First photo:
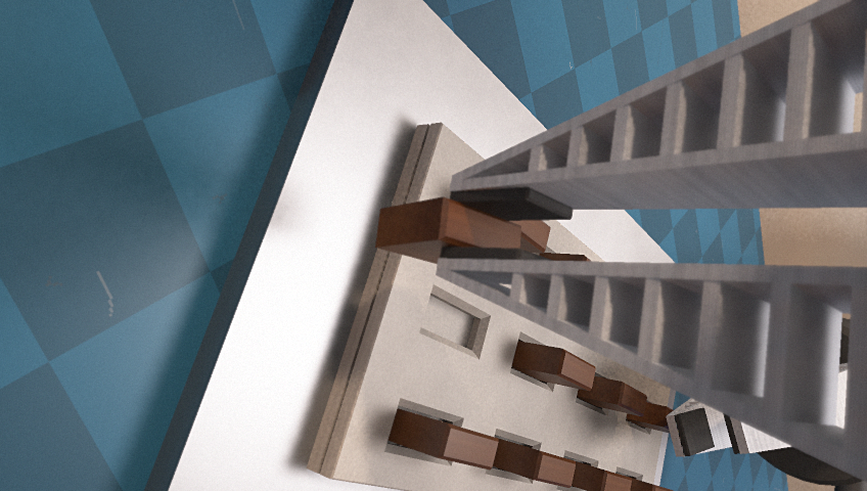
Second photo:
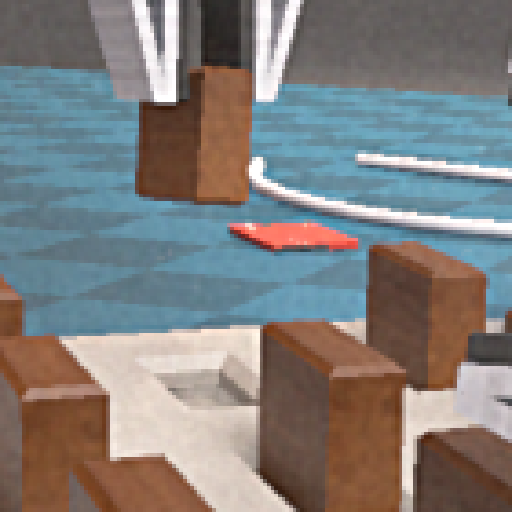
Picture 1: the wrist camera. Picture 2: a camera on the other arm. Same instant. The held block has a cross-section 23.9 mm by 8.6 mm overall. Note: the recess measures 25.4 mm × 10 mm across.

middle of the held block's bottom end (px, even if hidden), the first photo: (416,240)
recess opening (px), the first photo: (457,323)
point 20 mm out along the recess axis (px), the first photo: (514,332)
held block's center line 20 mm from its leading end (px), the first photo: (481,232)
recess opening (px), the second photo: (210,379)
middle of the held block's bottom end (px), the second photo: (189,202)
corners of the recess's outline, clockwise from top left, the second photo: (151,360), (219,355), (273,399), (199,405)
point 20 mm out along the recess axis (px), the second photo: (211,236)
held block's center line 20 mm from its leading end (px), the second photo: (196,78)
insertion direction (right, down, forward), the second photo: [-0.04, 0.98, 0.17]
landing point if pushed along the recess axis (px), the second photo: (188,310)
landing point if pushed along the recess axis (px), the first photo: (364,238)
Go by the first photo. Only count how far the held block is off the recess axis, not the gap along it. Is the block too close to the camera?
Yes.
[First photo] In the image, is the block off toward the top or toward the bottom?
Top
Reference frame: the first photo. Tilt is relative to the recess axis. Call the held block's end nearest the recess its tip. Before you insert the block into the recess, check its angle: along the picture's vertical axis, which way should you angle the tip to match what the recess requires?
Up
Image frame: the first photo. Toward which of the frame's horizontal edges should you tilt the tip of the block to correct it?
Toward the top edge
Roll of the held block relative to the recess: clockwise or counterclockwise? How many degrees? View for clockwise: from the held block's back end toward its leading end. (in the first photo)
counterclockwise, 9 degrees
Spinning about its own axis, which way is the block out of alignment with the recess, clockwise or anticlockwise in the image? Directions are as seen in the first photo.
It's out anticlockwise.
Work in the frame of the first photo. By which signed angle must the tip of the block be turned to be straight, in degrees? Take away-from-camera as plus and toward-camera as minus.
-6°
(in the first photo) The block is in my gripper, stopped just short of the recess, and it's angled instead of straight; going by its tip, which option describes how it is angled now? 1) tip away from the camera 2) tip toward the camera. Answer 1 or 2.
1
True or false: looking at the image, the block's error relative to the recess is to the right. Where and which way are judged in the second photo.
False
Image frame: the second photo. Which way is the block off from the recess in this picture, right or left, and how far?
Left, 3.3 mm
